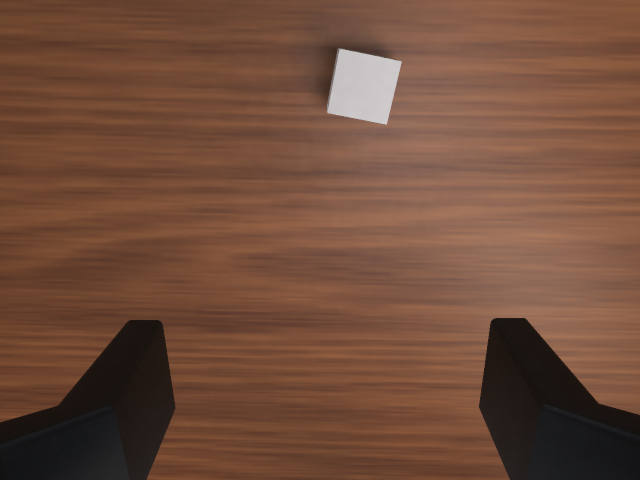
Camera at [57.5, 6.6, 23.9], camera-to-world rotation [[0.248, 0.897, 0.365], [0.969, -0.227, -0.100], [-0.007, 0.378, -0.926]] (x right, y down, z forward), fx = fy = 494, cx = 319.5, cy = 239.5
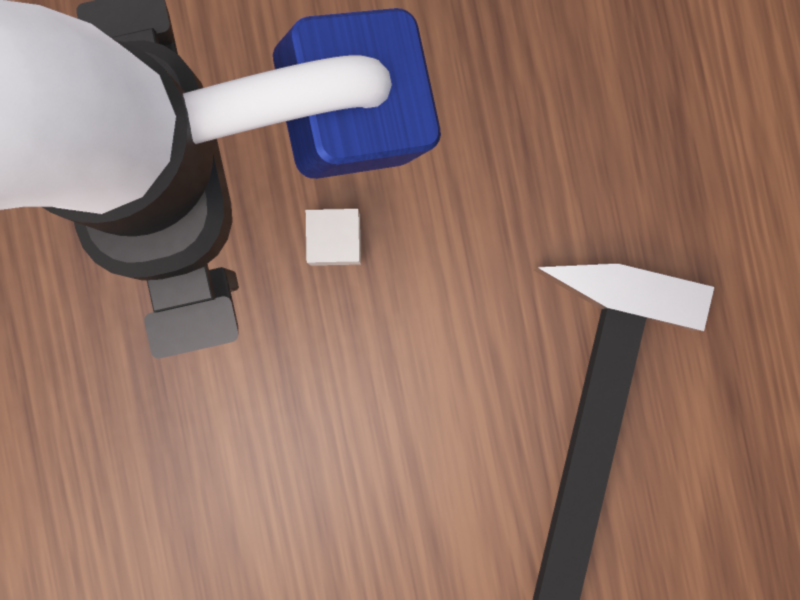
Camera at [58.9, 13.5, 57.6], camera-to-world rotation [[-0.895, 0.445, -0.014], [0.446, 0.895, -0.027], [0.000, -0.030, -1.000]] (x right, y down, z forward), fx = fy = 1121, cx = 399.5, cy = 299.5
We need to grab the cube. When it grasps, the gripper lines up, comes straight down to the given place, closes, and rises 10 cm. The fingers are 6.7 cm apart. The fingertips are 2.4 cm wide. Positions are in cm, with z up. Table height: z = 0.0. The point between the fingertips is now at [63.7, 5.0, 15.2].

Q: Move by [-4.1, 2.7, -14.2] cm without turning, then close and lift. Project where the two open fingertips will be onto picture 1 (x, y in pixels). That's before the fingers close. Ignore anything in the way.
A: [285, 83] and [437, 82]

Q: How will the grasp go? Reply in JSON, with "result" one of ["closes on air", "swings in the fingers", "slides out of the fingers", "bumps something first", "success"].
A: {"result": "success"}
